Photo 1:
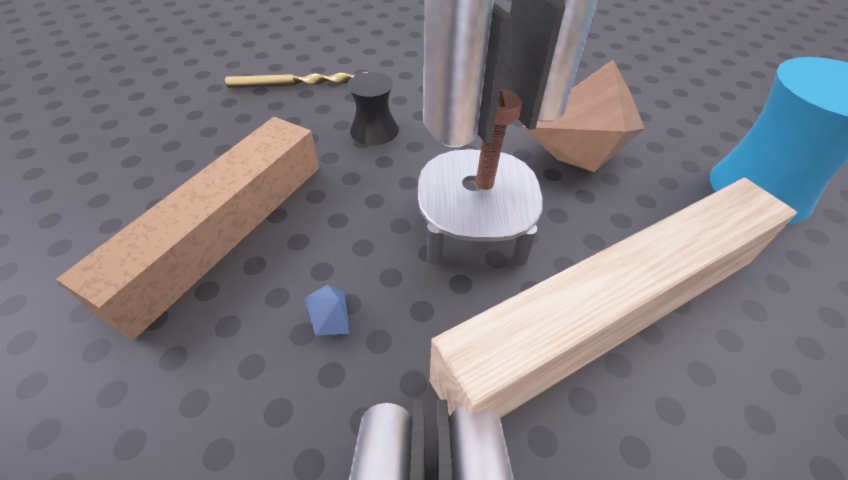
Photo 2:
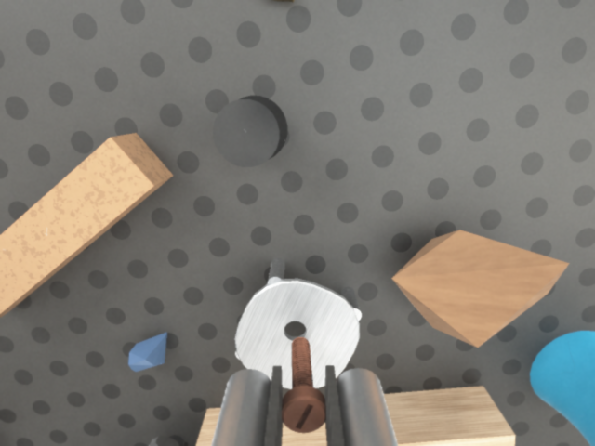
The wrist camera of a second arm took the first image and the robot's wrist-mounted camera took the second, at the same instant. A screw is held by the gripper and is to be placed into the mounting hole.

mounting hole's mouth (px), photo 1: (473, 183)
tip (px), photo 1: (484, 184)
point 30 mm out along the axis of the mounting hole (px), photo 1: (484, 99)
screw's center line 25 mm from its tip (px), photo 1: (497, 114)
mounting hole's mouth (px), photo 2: (295, 331)
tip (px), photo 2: (300, 344)
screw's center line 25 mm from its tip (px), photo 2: (303, 402)
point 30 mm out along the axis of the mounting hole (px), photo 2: (293, 399)
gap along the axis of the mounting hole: 2.0 mm
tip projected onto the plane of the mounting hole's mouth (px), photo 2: (300, 340)
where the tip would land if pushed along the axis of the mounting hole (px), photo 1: (483, 188)

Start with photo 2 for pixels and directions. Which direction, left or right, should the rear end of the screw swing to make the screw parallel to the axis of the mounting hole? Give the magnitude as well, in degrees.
left, 2°

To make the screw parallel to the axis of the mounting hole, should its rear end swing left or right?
left

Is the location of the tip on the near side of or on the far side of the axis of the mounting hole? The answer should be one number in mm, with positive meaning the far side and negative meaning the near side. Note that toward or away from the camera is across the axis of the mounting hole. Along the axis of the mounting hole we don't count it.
+3.6

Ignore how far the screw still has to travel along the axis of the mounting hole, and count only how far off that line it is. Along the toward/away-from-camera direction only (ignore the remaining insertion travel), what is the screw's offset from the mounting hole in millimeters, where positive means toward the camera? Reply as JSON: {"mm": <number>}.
{"mm": -3.6}

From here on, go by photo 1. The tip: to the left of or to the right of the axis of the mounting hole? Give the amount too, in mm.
right, 3.4 mm

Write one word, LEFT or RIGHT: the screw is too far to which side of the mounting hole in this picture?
RIGHT
